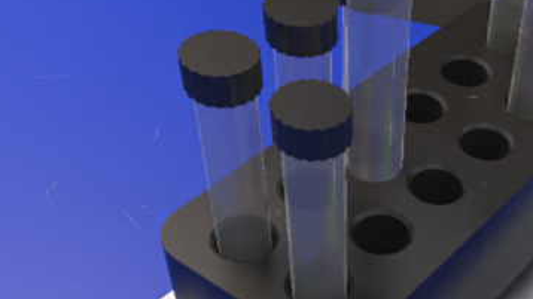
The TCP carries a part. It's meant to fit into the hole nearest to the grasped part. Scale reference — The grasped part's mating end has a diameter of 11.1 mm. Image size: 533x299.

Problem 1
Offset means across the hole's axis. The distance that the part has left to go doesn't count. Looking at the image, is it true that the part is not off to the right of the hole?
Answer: Yes

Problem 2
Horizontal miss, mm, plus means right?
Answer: -2.0 mm

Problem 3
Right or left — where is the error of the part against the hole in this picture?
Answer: Left

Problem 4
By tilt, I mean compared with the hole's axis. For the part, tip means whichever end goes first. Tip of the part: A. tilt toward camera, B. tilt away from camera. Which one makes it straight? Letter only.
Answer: B

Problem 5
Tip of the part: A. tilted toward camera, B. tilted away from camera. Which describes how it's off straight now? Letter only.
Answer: A

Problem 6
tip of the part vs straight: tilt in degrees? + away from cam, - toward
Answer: -7°

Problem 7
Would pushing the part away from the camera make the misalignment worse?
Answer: No
